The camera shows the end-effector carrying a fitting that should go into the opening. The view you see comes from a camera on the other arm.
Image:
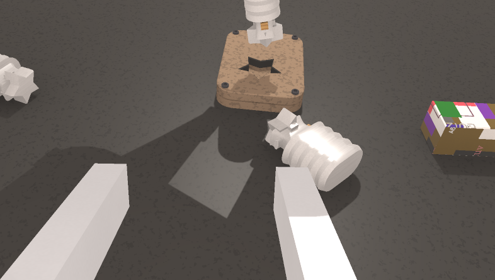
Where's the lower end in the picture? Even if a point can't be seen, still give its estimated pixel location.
(265, 38)

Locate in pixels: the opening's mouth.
(260, 67)

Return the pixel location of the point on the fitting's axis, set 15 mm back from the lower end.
(262, 14)

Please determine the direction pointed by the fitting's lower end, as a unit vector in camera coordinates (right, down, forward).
[0.15, 0.72, 0.68]

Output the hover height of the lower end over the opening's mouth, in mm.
20.9

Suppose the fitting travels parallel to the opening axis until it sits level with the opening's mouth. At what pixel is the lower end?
(262, 69)

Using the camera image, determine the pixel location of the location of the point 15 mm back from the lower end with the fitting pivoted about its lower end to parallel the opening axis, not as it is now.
(268, 14)

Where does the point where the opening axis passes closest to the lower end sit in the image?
(263, 36)

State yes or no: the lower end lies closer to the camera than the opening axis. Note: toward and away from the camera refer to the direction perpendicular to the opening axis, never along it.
yes

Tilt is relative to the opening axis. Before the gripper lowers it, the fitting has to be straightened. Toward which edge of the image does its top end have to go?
Right

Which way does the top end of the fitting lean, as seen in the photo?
Left

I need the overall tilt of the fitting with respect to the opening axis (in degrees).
11
